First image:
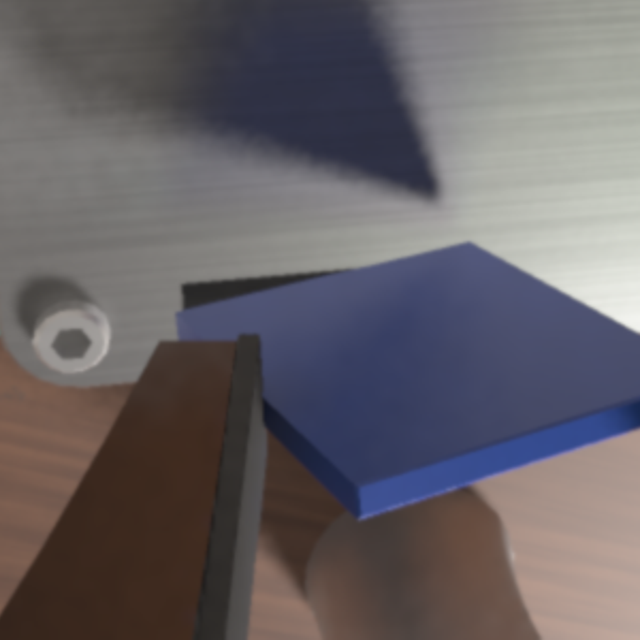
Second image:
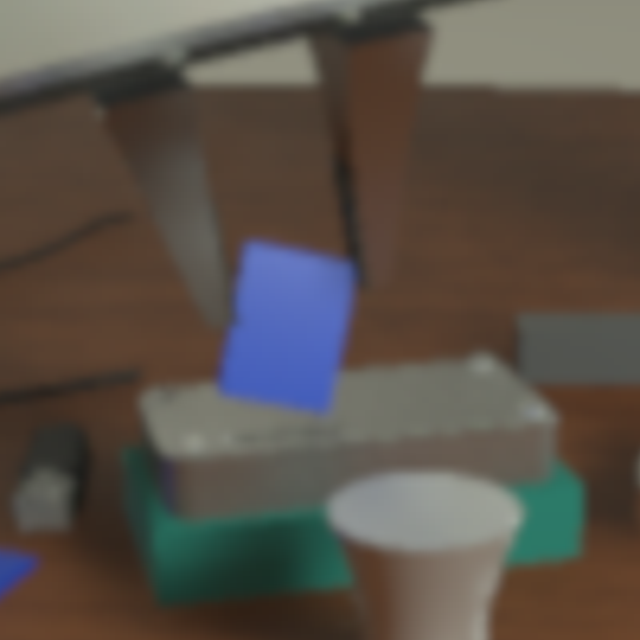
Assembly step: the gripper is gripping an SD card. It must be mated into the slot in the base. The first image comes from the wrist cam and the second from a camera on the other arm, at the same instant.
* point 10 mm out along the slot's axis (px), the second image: (283, 388)

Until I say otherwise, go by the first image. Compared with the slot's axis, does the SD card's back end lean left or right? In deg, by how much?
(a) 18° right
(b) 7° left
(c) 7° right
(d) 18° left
a

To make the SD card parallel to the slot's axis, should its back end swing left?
yes
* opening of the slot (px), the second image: (285, 433)
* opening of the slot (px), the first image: (340, 287)
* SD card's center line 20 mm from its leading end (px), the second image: (290, 309)
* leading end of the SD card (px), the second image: (272, 403)

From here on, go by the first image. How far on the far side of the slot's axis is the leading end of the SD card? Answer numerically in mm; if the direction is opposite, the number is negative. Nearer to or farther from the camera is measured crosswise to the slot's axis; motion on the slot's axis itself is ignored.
-4

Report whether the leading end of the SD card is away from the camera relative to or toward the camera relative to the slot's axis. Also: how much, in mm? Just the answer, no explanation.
4 mm toward
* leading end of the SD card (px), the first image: (329, 287)
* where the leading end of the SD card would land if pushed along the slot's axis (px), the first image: (319, 249)
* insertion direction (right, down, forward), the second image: [0.05, 0.92, 0.40]

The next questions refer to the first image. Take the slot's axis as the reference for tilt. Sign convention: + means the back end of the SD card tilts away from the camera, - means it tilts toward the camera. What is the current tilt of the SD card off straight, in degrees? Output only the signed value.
-10

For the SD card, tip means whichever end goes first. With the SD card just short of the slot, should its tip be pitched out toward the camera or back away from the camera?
Out toward the camera
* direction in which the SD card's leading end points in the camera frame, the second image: [-0.18, 0.98, 0.12]
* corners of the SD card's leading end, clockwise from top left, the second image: (216, 393), (325, 412), (328, 413), (218, 394)
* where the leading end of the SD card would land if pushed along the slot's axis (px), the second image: (273, 428)

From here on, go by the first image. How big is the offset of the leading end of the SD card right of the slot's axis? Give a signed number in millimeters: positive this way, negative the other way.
-1
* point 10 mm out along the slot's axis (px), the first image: (359, 359)

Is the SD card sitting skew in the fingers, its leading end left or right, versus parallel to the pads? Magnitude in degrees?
26° left
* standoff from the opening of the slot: 6 mm

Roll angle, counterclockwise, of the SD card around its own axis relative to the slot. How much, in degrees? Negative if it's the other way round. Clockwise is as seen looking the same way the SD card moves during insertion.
1
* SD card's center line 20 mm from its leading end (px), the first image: (451, 374)
